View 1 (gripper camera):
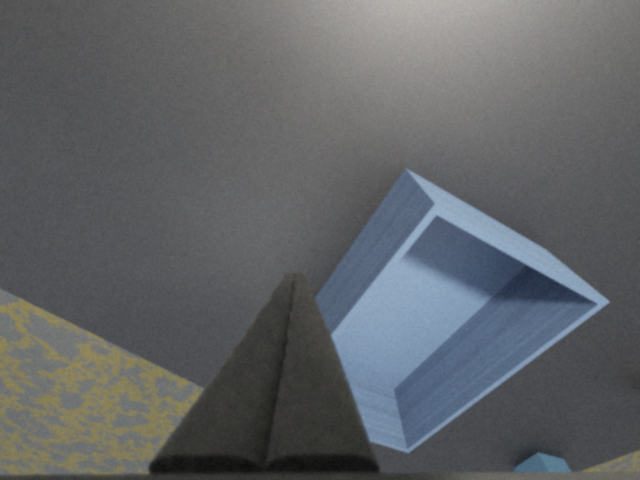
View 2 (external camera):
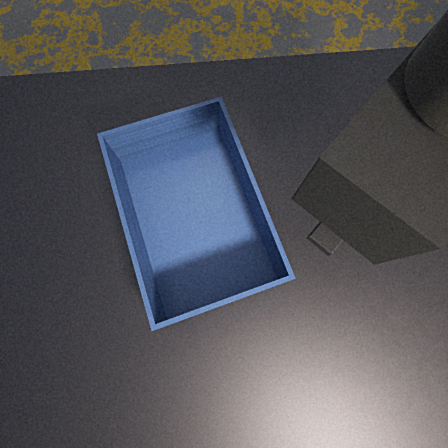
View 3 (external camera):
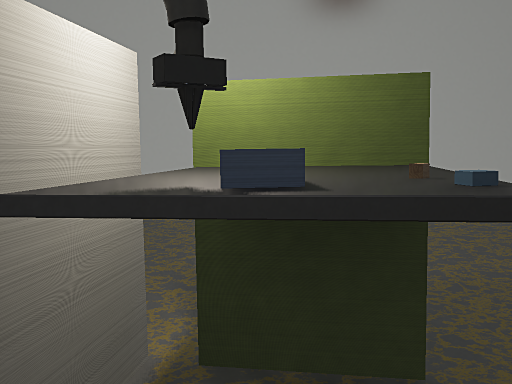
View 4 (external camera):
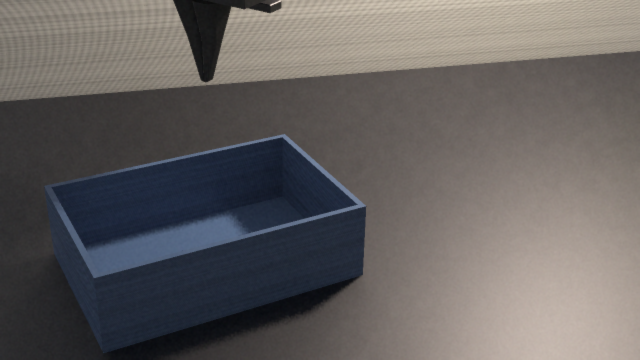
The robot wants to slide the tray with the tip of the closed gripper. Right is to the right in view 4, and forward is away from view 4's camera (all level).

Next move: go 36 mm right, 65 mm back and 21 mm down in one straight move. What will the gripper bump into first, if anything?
Nothing
